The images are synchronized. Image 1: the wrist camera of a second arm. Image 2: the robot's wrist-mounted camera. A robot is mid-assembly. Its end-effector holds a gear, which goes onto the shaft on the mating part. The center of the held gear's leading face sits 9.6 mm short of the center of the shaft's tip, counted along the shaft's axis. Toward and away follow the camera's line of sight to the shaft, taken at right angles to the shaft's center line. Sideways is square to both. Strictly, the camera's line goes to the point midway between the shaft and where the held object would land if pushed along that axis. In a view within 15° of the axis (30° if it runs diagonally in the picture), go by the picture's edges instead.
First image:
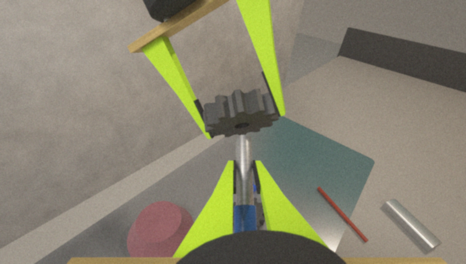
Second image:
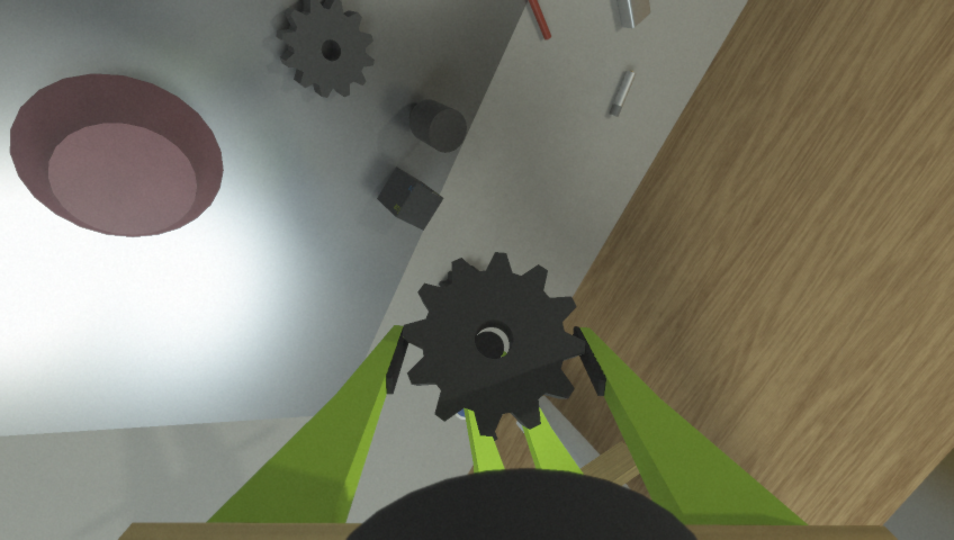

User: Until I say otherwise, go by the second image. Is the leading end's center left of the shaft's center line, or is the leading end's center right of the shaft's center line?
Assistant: Right

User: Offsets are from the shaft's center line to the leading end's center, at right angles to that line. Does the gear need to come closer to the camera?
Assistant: No.

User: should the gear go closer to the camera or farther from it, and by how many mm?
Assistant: farther from the camera, 2 mm

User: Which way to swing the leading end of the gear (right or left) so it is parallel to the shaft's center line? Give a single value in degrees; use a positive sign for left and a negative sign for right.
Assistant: 0.1

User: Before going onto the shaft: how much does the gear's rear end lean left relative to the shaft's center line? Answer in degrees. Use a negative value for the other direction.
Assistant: 0.1

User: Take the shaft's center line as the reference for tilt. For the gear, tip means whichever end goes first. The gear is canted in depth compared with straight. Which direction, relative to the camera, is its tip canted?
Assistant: Away from the camera

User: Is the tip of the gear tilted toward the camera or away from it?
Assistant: away
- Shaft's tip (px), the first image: (243, 138)
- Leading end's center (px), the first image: (242, 125)
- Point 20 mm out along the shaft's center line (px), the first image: (243, 115)
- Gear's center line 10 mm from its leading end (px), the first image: (239, 113)
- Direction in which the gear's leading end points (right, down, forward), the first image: [0.16, 0.94, -0.30]
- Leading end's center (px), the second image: (491, 344)
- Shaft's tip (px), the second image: (488, 346)
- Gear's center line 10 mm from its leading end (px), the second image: (493, 341)
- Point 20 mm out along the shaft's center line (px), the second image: (495, 328)
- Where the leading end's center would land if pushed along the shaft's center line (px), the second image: (488, 352)
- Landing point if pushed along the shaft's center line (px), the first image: (242, 136)
